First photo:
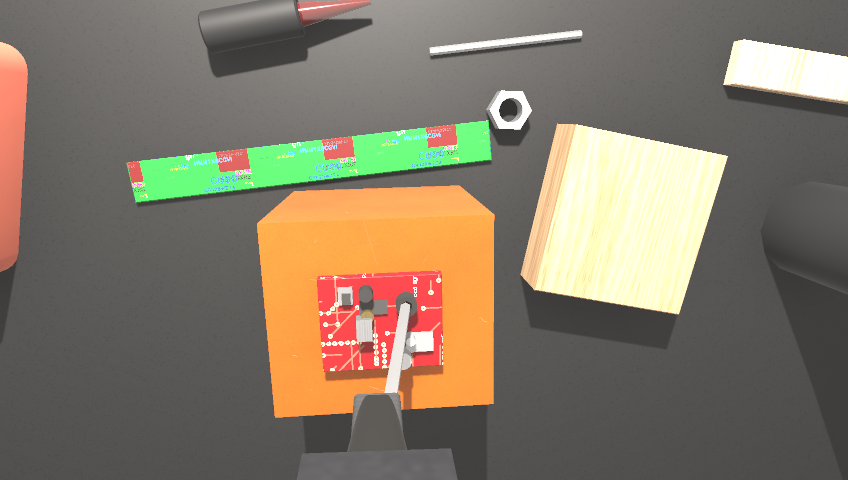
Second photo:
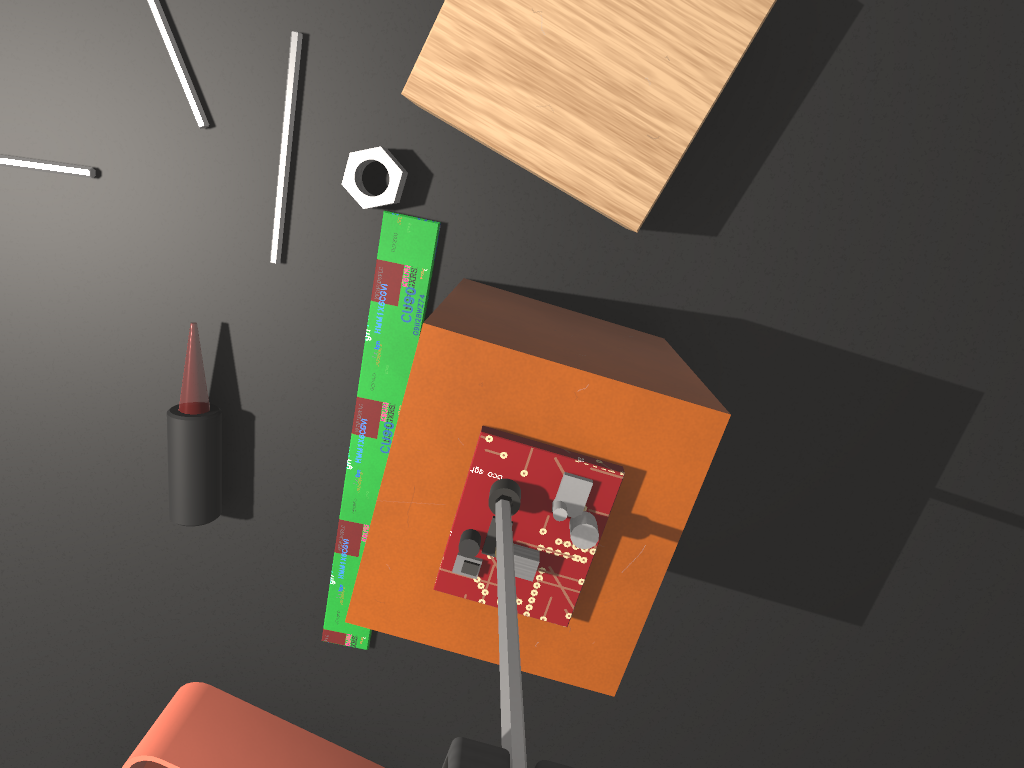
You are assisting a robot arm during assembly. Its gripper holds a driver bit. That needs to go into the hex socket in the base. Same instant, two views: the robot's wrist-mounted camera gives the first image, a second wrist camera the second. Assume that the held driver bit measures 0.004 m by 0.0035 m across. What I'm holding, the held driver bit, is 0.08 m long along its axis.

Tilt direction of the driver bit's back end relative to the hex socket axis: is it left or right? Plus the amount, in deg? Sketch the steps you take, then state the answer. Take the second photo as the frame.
Tip at (503, 505)
50 mm back along its center line: (510, 671)
If it were straight, that would be at (488, 635)
The difference has a component of 26.6 px right
At about 5.73 px/mm, that's 26.6 / 5.73 = 4.6 mm
Its back end leans asin(4.6 / 50) = 5° that way, so its tip points left
=> right, 5 degrees
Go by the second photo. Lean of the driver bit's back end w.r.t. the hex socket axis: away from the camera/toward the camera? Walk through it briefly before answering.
If it were straight, the driver bit would be seen about 26° from end-on
It's seen about 35° from end-on
Its back end leans 35 - 26 = 9° away from the camera, so its tip points toward the camera
=> away
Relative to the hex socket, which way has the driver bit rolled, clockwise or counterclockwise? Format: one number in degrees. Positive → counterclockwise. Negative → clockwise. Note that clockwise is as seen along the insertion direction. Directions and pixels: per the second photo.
-2
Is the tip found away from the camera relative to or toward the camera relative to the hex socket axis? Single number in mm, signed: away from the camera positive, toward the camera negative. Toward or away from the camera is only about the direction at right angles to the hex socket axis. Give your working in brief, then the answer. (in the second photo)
The second photo: tip at (503, 505), hex socket at (504, 503)
The first photo: tip at (405, 306), hex socket at (406, 306)
Let g be the gap along the axis, d the offset away from the second photo's camera, and s the offset to the right in the second photo
s ≈ -0.3 mm
In the second photo it looks 0.6 mm out along the axis: 0.44 g + 0.9 d = 0.6
In the first photo it looks -0.4 mm across the axis (right is positive): -1.0 d + 0.07 s = -0.4
Solving: g = 0.6 mm, d = 0.4 mm
=> 0.4
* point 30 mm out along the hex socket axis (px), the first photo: (411, 339)
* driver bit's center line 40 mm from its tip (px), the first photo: (395, 367)
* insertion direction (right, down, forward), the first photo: [-0.08, -0.22, 0.97]
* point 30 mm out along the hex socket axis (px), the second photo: (496, 569)
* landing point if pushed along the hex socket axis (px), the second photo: (503, 504)
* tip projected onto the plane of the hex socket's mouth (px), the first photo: (405, 306)
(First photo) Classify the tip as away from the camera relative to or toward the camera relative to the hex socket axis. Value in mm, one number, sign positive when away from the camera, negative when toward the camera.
-0.2
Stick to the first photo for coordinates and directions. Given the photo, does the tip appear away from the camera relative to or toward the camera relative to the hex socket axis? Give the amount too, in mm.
toward, 0.2 mm
